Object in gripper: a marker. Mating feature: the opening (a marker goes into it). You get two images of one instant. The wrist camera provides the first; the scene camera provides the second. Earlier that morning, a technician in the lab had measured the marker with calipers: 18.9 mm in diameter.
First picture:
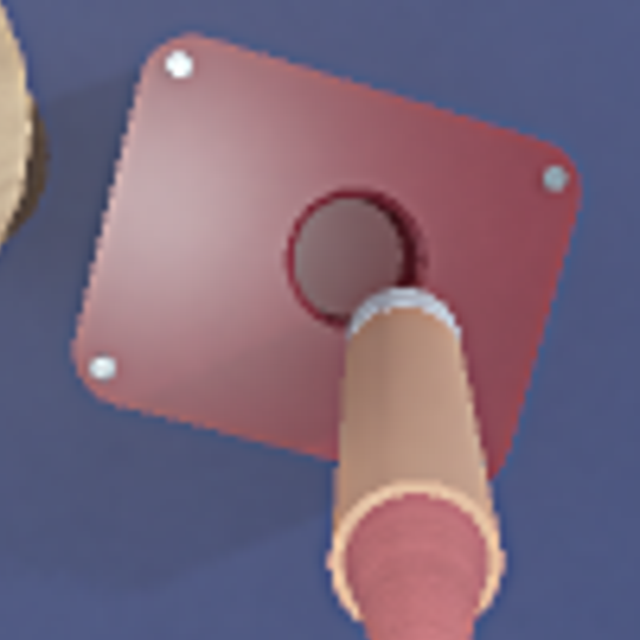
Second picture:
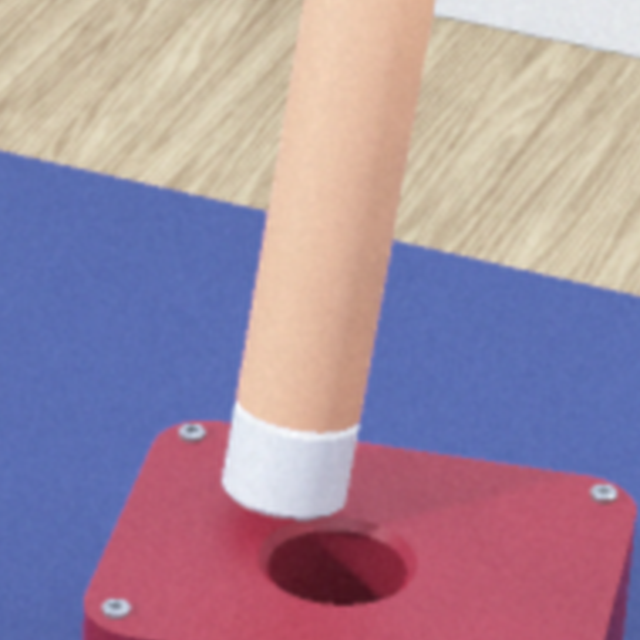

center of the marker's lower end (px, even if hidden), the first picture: (402, 342)
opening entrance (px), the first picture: (357, 260)
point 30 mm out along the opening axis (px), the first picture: (380, 267)
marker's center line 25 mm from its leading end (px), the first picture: (405, 380)
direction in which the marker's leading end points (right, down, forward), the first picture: [-0.04, -0.33, 0.94]
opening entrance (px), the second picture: (337, 560)
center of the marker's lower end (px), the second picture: (283, 496)
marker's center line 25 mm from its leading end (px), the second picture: (309, 345)
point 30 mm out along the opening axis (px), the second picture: (347, 390)
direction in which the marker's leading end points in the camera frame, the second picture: [-0.13, 0.92, 0.36]
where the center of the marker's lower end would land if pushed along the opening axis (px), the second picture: (282, 511)
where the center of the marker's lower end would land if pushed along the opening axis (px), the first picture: (400, 341)
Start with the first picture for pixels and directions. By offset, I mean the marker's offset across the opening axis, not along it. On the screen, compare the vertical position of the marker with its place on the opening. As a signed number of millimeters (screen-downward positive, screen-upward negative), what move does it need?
-13.6 mm
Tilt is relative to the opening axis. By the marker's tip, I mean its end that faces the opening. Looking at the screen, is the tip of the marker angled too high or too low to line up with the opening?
Too high
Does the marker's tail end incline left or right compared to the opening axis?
left
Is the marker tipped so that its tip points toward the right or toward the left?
Its tip points toward the right.
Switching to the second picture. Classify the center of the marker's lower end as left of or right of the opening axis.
left
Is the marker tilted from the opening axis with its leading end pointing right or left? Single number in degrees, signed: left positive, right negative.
6
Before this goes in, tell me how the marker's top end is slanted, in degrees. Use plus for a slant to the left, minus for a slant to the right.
-6°
